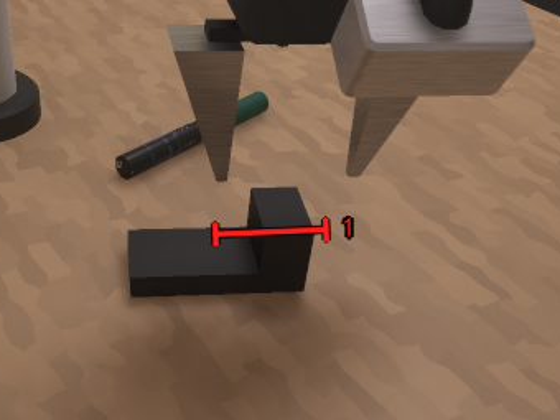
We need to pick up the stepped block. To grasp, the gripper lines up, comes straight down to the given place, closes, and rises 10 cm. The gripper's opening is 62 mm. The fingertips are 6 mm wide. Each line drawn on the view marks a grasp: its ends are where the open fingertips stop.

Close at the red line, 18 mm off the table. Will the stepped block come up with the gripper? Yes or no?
Yes
